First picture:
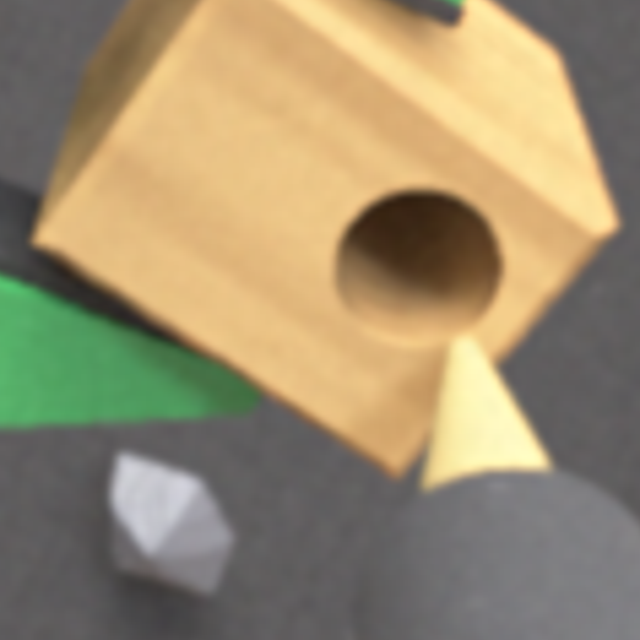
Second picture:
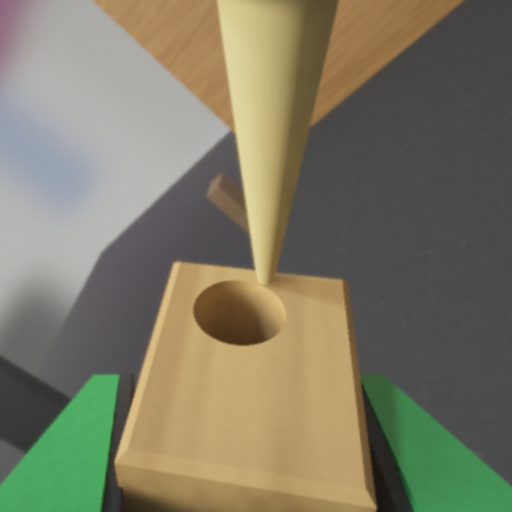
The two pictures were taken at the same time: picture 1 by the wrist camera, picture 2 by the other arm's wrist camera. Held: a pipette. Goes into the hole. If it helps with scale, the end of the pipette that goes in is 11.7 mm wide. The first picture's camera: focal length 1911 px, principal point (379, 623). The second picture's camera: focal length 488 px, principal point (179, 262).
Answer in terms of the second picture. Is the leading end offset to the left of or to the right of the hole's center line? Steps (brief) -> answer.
Leading end at (265, 279), hole at (239, 310)
Gap along the axis ≈ 0.3 mm
Pushed straight in, it lands at (265, 280)
Its miss has a component of 22.6 px to the right
Scale that way ≈ 7.26 px/mm
Offset = 22.6 / 7.26 = 3.1 mm
So: right

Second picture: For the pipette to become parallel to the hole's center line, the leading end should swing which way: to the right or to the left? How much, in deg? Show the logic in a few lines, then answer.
Leading end at (265, 279)
30 mm back along its center line: (274, 70)
If it were straight, that would be at (295, 64)
The difference has a component of 19.9 px to the left
At about 9.82 px/mm, that's 19.9 / 9.82 = 2.0 mm
Its rear end leans asin(2.0 / 30) = 4° that way, so its leading end points to the right
So: 4 deg left

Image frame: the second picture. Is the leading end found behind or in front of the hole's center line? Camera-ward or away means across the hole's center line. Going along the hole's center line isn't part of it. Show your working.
The second picture: leading end at (265, 279), hole at (239, 310)
The first picture: leading end at (463, 352), hole at (418, 268)
Let g be the gap along the axis, d the offset away from the second picture's camera, and s the offset to the right in the second picture
s ≈ 3.1 mm
In the second picture it looks 4.9 mm out along the axis: 0.71 g + 0.7 d - 0.02 s = 4.9
In the first picture it looks 2.5 mm across the axis (right is positive): 0.7 d - 0.71 s = 2.5
Solving: g = 0.4 mm, d = 6.7 mm
So: behind

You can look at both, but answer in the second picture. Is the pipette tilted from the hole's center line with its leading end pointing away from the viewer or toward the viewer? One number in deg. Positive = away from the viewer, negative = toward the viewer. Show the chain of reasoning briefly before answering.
Leading end at (265, 279)
30 mm back along its center line: (274, 70)
If it were straight, that would be at (295, 64)
The difference has a component of 6.2 px toward the viewer
At about 3.12 px/mm, that's 6.2 / 3.12 = 2.0 mm
Its rear end leans asin(2.0 / 30) = 4° that way, so its leading end points away from the viewer
So: 4

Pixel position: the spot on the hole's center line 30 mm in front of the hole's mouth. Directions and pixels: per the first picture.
(444, 473)

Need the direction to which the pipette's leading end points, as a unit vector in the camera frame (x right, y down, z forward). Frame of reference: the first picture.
[-0.02, -0.48, 0.88]

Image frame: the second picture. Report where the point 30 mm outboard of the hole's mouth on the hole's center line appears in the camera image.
(260, 87)

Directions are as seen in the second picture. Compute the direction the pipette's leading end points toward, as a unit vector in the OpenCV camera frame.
[0.09, 0.73, 0.67]

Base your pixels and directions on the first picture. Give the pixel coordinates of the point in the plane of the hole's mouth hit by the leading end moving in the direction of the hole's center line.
(462, 351)
